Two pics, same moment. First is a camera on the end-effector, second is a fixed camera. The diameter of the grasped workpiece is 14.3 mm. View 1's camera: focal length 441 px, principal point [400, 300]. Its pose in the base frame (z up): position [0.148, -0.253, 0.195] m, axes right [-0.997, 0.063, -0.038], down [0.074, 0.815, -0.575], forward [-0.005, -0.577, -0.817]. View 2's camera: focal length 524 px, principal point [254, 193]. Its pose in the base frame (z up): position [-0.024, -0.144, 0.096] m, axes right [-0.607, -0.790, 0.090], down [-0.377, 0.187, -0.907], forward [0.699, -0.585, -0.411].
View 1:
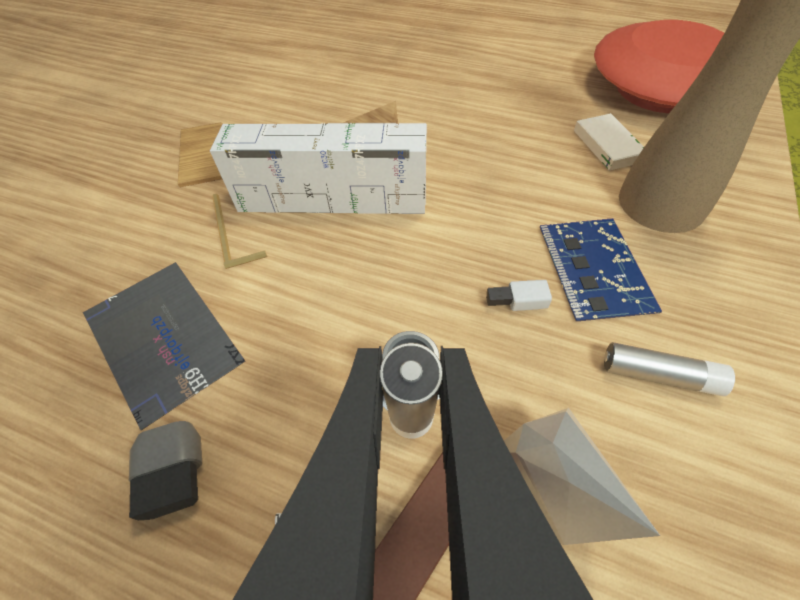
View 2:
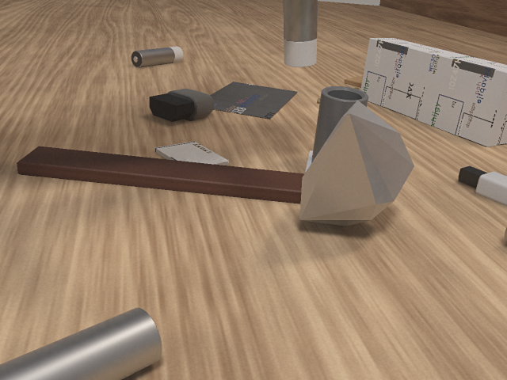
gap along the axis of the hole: 17.1 mm
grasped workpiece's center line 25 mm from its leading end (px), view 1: [411, 398]
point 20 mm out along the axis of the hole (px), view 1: [413, 332]
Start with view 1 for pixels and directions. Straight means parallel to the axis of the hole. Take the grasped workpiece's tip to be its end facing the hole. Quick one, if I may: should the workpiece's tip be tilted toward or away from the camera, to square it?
Toward
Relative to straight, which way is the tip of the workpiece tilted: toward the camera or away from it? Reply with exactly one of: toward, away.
away
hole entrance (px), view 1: [410, 355]
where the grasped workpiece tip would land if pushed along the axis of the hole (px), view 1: [409, 430]
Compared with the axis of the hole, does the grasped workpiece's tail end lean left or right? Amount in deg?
1.9° left
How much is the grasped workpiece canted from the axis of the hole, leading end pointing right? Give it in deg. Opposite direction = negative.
1.9
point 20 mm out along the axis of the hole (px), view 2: [351, 51]
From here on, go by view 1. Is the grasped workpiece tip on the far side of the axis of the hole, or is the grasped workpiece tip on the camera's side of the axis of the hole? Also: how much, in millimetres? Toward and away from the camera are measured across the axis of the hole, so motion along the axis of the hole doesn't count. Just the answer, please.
29.2 mm to the camera's side
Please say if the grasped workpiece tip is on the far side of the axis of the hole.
no
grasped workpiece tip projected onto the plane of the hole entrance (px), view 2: [295, 100]
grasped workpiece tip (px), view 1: [411, 416]
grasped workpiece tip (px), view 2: [300, 62]
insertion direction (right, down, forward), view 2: [-0.07, 0.87, 0.49]
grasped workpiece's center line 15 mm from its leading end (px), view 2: [300, 28]
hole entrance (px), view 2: [345, 93]
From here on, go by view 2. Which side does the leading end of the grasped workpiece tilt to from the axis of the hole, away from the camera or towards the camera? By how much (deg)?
2.0° away
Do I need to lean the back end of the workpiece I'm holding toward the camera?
No.
